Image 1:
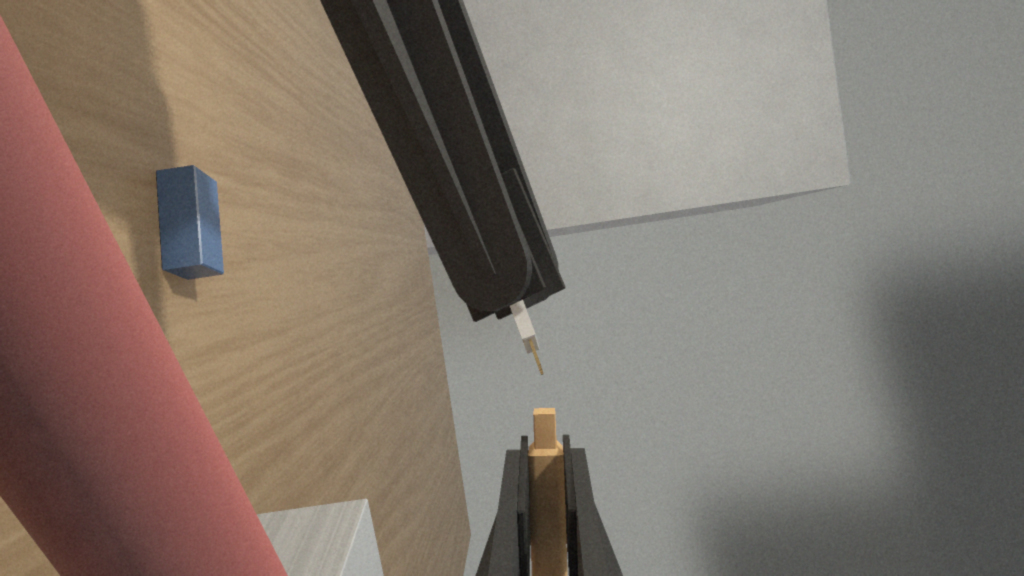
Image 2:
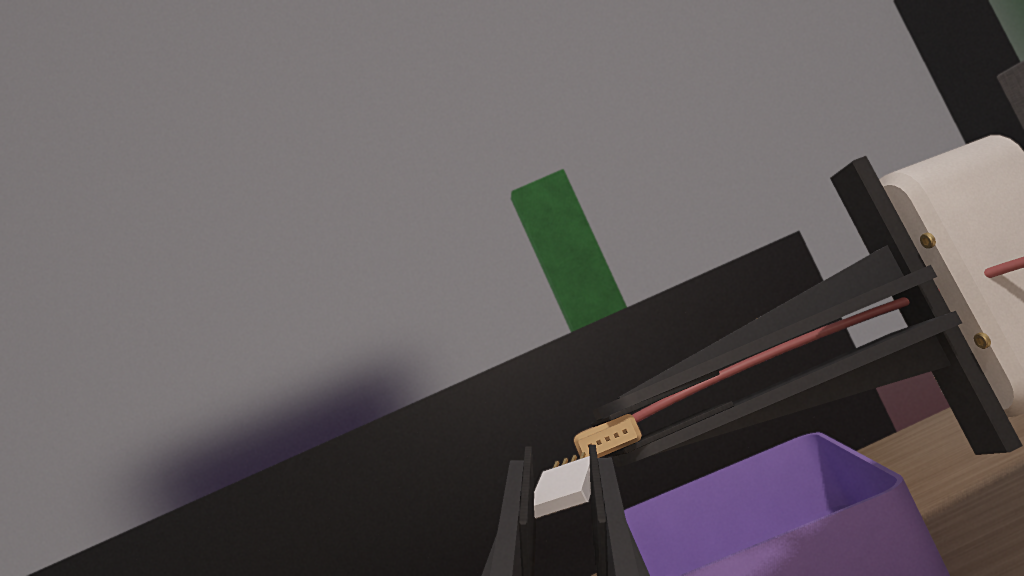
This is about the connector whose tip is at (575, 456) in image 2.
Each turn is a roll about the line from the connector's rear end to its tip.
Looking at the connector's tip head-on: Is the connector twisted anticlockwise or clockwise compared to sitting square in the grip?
clockwise

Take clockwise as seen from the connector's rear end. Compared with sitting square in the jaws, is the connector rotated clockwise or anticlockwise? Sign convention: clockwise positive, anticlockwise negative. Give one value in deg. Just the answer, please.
-23.0

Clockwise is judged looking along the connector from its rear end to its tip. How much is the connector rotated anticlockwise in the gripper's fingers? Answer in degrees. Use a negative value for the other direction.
23.0

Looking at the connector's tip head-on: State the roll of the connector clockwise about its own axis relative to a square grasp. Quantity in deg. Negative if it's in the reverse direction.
23.0
